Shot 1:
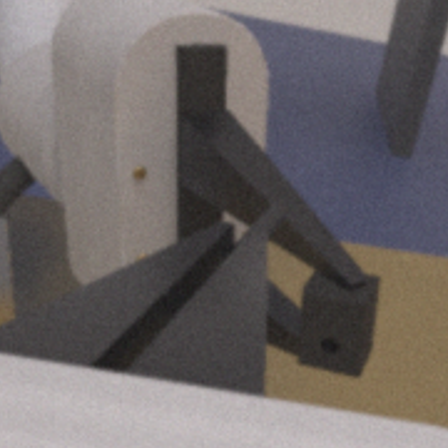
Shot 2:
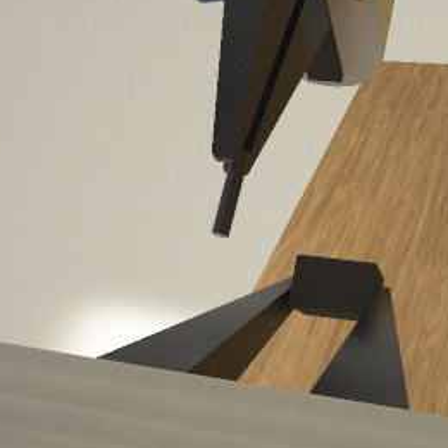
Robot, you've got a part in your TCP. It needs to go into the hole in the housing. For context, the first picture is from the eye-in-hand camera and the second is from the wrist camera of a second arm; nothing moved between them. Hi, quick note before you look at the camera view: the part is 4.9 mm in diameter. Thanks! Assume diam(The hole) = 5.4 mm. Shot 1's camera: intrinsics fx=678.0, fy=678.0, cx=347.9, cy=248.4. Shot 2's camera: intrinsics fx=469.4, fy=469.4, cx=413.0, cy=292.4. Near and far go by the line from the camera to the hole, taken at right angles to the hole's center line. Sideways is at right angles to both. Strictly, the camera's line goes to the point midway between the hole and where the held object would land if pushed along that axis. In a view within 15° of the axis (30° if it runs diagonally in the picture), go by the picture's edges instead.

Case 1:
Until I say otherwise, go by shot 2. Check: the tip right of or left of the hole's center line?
left

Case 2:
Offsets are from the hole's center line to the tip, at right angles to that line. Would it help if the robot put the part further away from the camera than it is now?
Yes

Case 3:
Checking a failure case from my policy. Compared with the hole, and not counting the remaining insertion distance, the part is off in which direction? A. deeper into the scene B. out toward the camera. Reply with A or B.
B

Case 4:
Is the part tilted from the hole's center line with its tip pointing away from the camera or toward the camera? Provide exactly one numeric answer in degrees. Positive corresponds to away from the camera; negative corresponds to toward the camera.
-1
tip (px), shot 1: (278,211)
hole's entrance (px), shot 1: (329,346)
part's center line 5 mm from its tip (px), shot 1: (271,219)
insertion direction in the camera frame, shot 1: [0.27, -0.39, 0.88]
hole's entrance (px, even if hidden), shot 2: (354,267)
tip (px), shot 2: (219,235)
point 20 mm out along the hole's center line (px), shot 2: (363,209)
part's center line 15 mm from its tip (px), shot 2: (232,188)
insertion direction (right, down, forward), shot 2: [-0.13, 0.97, -0.19]
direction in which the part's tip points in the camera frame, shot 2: [-0.15, 0.96, -0.22]
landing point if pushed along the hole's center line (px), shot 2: (219,238)
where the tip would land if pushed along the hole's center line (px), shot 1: (279,210)
